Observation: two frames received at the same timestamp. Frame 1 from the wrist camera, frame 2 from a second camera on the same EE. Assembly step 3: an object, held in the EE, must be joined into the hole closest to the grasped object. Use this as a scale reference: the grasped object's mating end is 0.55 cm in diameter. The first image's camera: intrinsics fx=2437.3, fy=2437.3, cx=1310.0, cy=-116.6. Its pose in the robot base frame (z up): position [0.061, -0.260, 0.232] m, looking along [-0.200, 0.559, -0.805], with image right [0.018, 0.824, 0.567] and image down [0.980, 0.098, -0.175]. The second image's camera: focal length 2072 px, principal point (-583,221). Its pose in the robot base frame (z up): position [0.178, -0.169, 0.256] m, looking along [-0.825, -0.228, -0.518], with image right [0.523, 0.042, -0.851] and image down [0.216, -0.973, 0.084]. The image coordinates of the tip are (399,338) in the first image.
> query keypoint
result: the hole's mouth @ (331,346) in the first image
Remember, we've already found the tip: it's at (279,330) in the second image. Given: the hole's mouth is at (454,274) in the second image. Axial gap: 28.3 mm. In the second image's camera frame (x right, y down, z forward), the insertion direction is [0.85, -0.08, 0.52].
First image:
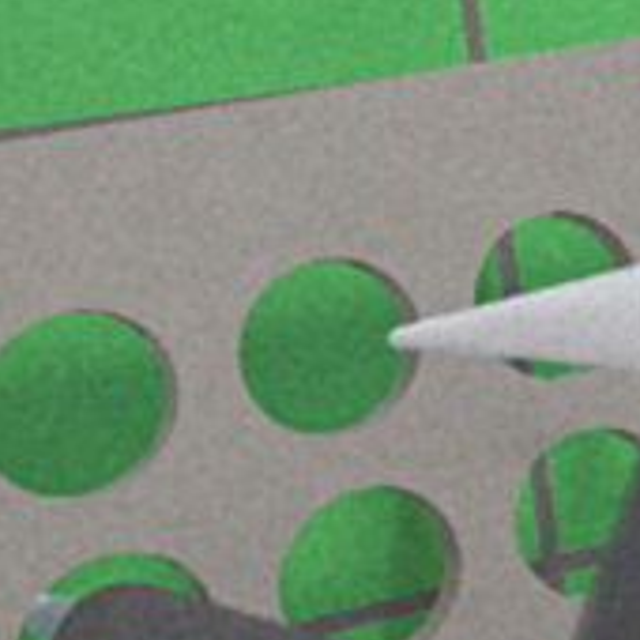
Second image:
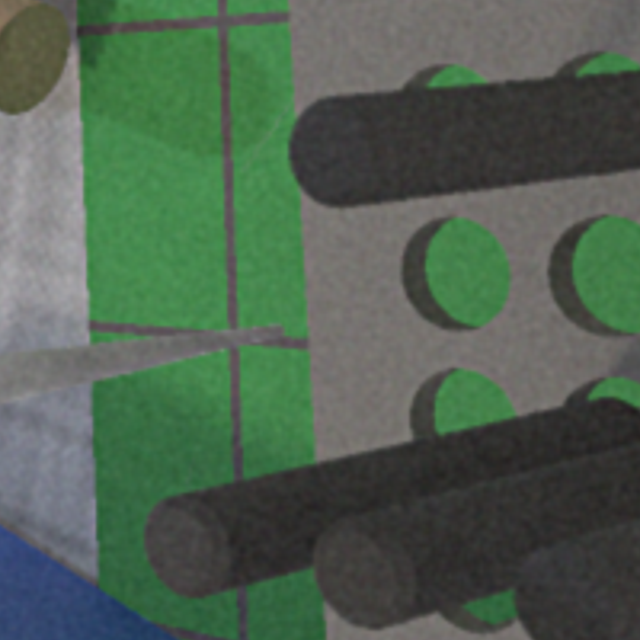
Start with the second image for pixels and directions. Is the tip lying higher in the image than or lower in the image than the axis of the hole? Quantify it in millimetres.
lower, 2.6 mm
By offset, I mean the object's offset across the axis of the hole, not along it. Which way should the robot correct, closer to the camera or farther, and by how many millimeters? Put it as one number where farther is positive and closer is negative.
-1.0 mm
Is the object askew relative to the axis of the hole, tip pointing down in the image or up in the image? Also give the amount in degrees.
0°
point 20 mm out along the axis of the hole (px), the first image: (409,339)
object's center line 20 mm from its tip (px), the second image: (142,353)
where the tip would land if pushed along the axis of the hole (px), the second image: (451,300)
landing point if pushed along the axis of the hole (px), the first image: (289,348)
